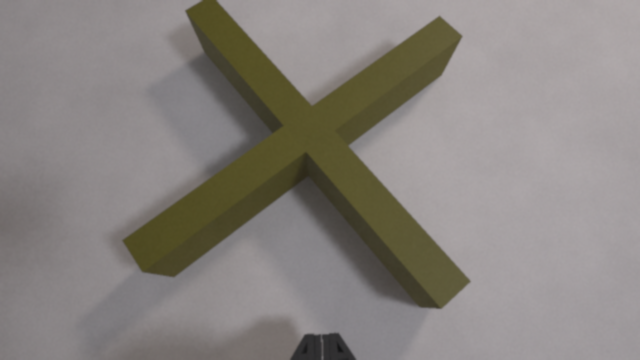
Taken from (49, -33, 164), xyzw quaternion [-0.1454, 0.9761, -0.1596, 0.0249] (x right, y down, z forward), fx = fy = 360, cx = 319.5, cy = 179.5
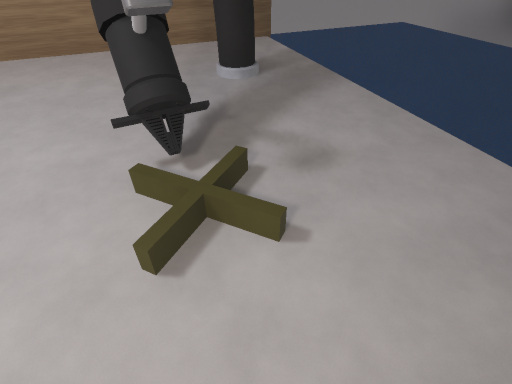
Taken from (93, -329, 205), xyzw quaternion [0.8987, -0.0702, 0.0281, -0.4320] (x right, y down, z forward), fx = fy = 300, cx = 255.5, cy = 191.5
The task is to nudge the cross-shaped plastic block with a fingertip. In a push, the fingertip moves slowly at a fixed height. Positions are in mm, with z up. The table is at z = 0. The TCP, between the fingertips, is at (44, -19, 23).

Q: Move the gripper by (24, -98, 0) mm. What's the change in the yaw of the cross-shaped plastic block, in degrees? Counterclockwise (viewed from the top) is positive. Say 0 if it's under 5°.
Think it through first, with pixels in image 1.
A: The push goes from (322, 347) to (334, 99).
In image 1, it goes mostly up.
The center of mass is at (310, 143). Projected to the push's height, it's at (309, 135).
The push's line passes right of the center of mass.
Pushing up, right of the center of mass, turns it counterclockwise.
Answer: 19

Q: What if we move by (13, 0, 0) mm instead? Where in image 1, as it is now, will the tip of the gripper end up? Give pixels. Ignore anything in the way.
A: (287, 335)

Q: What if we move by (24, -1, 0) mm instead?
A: (258, 323)
